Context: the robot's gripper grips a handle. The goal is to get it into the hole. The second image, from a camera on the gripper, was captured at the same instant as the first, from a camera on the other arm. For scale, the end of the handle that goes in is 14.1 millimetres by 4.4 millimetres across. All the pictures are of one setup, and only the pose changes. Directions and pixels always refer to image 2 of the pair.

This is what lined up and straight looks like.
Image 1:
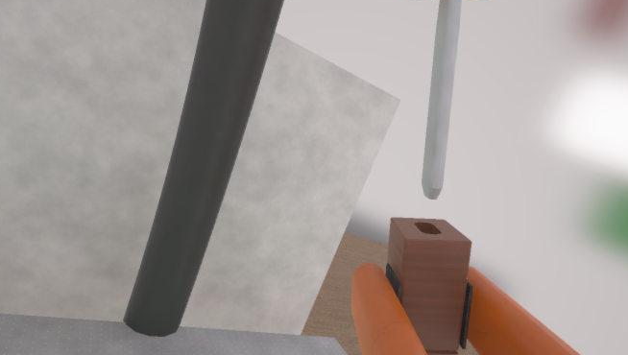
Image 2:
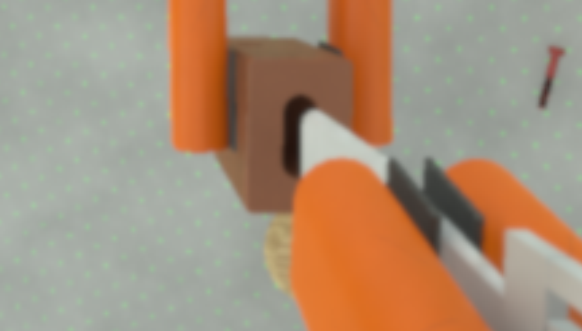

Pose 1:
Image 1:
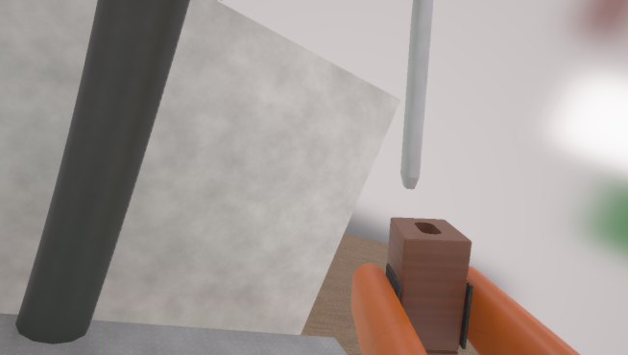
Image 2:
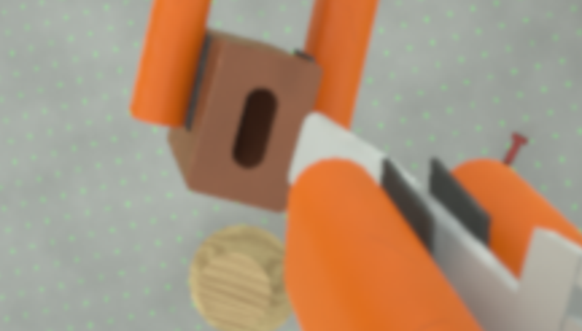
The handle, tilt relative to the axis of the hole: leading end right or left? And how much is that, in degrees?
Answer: 1 degree left

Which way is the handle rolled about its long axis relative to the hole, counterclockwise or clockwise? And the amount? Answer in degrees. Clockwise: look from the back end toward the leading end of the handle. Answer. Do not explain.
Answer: 1 degree clockwise
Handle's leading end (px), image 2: [304, 147]

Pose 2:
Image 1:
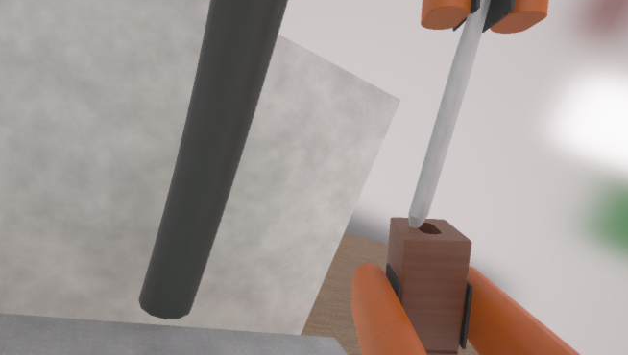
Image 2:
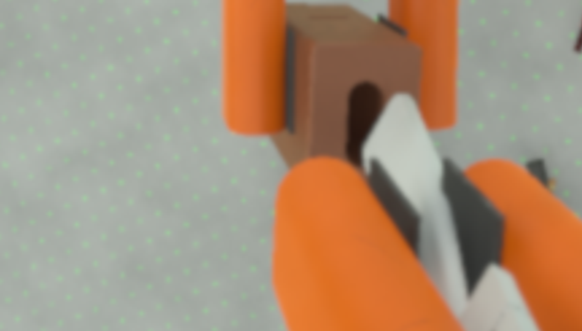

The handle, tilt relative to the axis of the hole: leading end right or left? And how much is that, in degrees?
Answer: 11 degrees right

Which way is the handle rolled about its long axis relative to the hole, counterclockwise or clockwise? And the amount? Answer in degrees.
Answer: 26 degrees clockwise
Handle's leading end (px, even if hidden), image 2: [387, 124]
